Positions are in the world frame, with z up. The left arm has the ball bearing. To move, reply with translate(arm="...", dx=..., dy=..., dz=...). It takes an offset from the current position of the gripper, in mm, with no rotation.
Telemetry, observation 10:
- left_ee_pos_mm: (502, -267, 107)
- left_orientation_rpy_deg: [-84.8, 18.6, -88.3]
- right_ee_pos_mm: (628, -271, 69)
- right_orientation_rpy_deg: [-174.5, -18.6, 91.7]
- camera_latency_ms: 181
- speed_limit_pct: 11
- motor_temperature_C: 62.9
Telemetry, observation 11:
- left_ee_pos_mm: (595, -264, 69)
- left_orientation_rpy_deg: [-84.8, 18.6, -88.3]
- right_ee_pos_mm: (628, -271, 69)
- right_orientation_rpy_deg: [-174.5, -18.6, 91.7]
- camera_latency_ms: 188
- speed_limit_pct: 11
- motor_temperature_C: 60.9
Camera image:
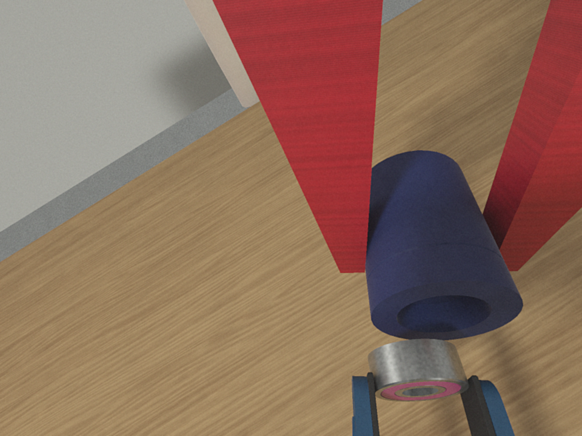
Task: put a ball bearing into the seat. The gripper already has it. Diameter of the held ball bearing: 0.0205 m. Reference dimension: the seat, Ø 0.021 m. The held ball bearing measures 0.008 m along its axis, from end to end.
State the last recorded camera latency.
188 ms
